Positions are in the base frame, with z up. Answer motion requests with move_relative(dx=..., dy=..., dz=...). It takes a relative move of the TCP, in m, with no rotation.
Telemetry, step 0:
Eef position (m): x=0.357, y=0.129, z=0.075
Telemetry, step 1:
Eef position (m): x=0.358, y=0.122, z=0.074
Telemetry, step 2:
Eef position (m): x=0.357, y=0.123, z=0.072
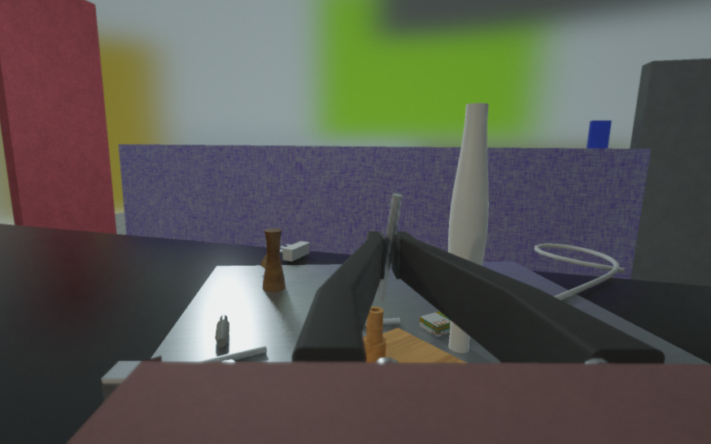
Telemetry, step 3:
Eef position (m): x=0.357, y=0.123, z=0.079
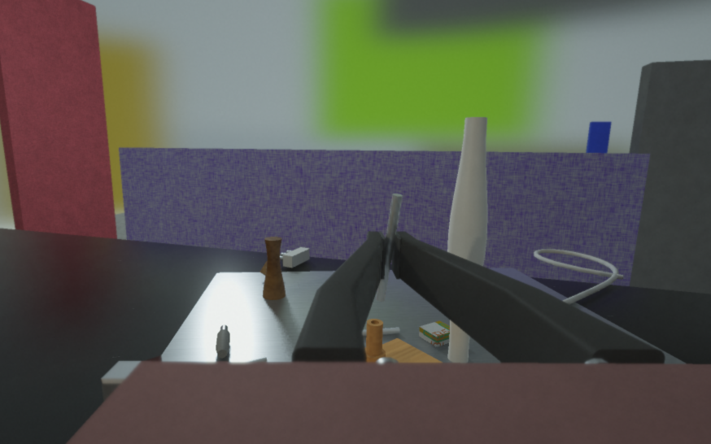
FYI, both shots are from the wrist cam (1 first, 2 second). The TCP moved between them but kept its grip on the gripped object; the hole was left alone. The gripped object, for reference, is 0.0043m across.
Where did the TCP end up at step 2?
x=0.357, y=0.123, z=0.072
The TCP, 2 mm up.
move_relative(dx=0.000, dy=0.000, dz=0.002)
